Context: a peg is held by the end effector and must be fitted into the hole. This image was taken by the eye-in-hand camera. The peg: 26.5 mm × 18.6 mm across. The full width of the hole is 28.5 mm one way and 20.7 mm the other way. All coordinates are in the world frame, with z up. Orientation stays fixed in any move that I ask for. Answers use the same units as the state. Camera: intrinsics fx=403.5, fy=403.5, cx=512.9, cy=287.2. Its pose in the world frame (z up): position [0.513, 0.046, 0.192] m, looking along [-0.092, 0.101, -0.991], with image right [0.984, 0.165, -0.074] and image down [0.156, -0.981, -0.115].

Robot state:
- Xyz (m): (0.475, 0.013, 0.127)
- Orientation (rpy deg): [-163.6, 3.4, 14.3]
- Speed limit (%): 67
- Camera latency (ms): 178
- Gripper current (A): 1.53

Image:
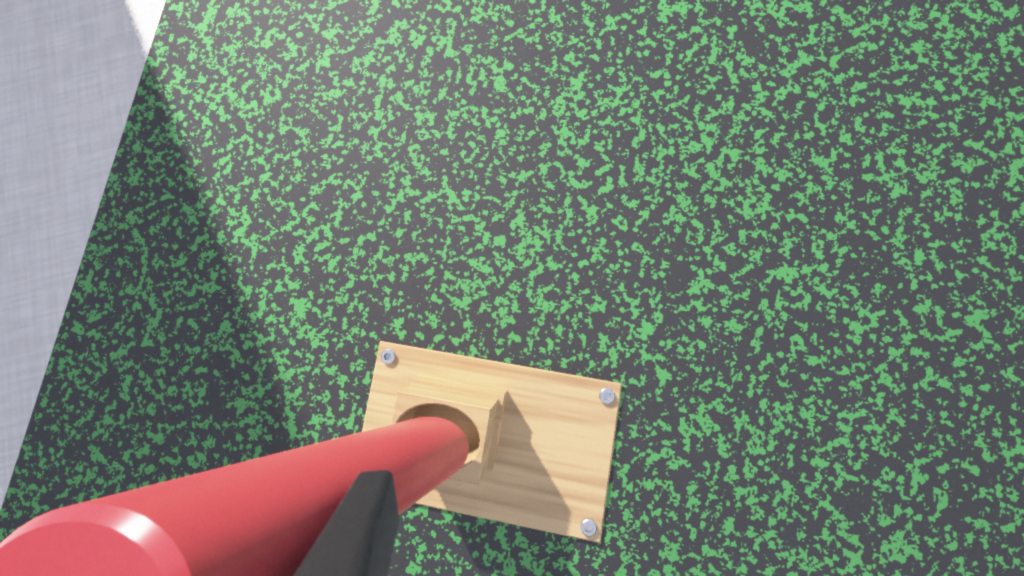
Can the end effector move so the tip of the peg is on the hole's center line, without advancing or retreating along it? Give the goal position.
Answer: (0.475, 0.014, 0.127)
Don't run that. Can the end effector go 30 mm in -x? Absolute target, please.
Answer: (0.445, 0.013, 0.127)
